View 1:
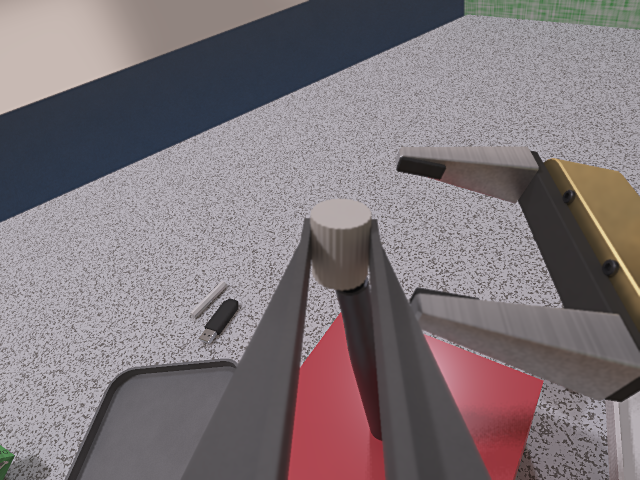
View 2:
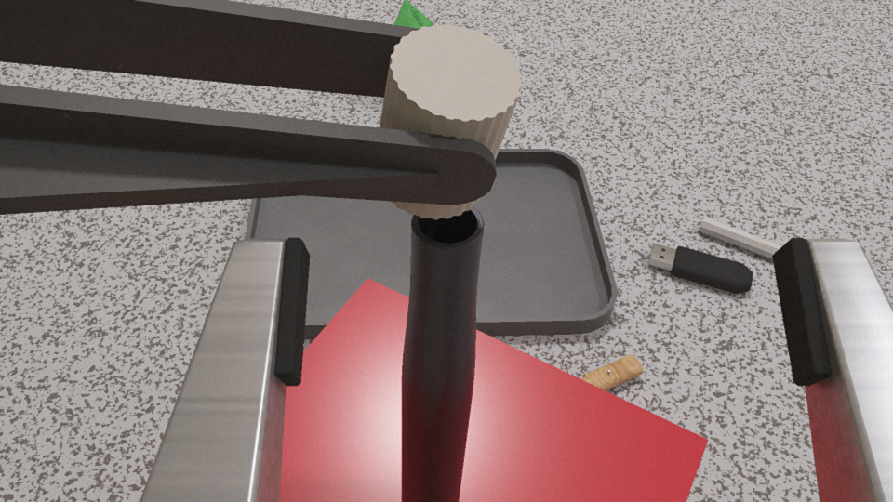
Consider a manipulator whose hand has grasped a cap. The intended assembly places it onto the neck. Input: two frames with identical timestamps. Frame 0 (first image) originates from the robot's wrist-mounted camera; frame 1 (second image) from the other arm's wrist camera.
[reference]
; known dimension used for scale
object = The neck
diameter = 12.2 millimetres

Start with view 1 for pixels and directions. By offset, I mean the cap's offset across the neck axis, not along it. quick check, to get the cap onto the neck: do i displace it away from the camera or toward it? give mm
away from the camera, 2.7 mm
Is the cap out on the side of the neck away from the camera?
No
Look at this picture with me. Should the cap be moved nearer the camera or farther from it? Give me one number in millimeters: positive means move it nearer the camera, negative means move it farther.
-2.7 mm
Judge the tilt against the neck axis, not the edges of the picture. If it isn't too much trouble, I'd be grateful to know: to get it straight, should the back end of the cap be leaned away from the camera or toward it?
Toward
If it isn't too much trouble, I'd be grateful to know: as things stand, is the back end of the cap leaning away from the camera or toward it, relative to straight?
Away
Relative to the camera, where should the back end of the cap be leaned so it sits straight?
Toward the camera
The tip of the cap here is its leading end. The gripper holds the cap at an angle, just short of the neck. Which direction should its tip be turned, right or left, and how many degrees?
Right, 12 degrees
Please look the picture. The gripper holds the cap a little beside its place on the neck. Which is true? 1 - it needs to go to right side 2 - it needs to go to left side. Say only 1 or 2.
1
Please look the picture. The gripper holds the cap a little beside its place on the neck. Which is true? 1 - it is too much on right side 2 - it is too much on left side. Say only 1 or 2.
2
